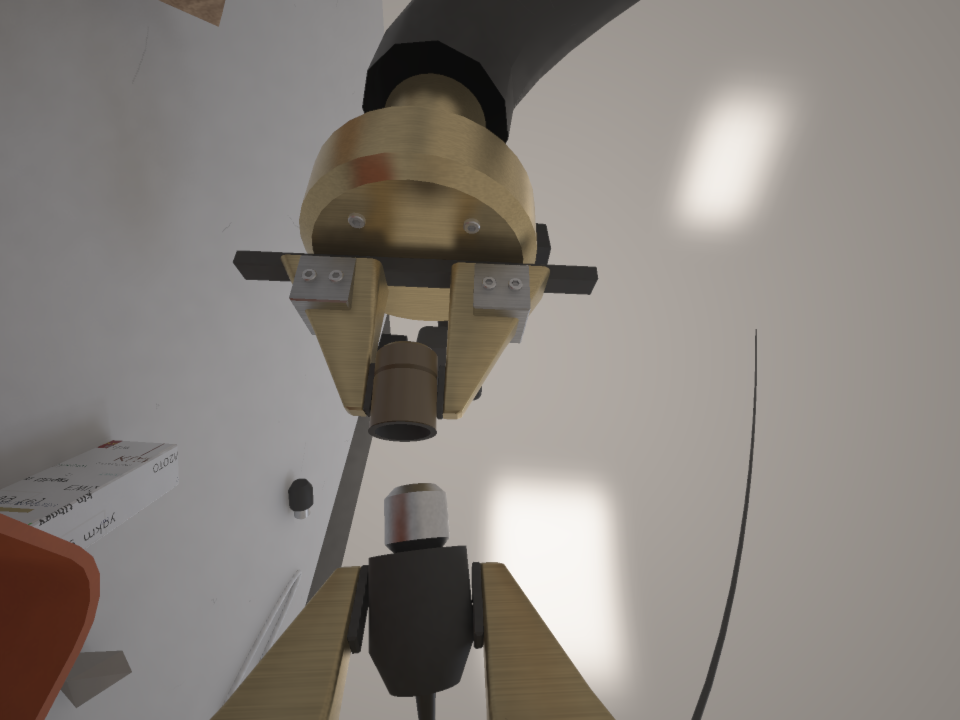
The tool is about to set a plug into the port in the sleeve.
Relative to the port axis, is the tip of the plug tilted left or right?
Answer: left
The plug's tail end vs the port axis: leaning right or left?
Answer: right
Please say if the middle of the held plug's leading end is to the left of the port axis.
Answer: no
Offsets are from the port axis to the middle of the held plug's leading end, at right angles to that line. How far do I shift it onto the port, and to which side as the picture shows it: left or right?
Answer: 3.7 mm to the left
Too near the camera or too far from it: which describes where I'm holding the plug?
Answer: Too near the camera.
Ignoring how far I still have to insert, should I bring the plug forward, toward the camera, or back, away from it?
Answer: I should bring it back.
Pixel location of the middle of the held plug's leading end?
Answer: x=415, y=487
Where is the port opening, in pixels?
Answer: x=402, y=432
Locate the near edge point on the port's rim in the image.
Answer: x=402, y=423
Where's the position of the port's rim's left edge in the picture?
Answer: x=374, y=431
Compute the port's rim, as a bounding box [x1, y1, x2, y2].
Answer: [374, 423, 430, 440]
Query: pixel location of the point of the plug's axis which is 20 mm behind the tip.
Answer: x=419, y=582
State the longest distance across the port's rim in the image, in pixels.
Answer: 56 px
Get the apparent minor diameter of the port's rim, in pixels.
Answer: 16 px
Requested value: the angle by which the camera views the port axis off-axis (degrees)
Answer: 73.3°
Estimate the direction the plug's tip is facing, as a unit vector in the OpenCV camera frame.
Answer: [-0.12, -0.89, 0.44]
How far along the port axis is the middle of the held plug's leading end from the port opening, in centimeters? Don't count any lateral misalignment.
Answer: 1.55 cm
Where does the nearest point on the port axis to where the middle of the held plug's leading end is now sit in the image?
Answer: x=399, y=492
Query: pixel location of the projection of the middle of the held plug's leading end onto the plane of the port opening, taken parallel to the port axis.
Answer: x=417, y=424
